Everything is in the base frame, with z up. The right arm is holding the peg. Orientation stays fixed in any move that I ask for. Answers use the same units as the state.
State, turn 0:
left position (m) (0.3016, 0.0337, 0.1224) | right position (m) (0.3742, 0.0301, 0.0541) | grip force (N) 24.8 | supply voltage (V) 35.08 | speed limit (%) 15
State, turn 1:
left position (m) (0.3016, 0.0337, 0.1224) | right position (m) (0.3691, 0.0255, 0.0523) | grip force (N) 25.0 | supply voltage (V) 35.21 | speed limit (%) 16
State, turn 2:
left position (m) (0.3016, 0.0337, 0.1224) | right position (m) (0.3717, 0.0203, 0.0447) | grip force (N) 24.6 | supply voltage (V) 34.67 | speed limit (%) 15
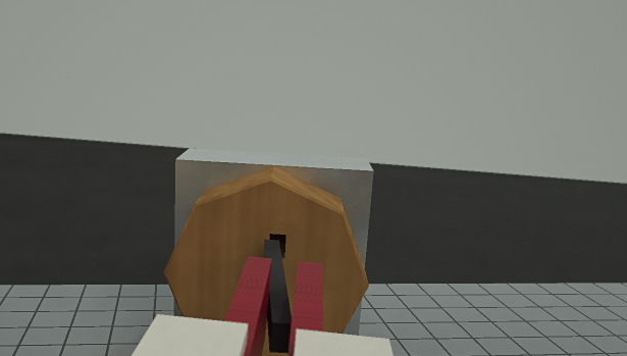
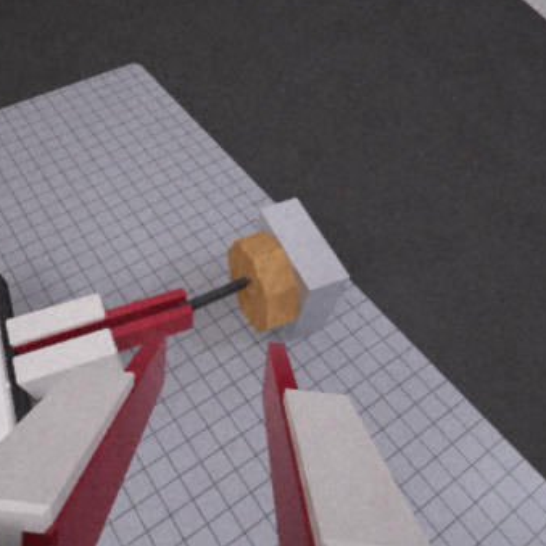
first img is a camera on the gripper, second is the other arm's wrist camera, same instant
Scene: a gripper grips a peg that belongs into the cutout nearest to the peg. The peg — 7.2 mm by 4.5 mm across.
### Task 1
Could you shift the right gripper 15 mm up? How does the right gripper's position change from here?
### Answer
(0.0000, 0.0000, 0.0150)
